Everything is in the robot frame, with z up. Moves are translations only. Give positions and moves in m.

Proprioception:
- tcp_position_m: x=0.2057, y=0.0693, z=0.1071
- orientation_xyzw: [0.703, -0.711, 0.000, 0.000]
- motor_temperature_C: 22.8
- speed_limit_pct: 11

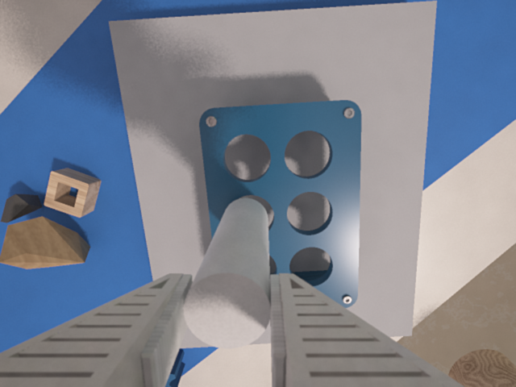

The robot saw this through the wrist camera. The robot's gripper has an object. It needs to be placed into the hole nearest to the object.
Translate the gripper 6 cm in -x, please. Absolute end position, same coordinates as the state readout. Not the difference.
x=0.1457, y=0.0693, z=0.1071
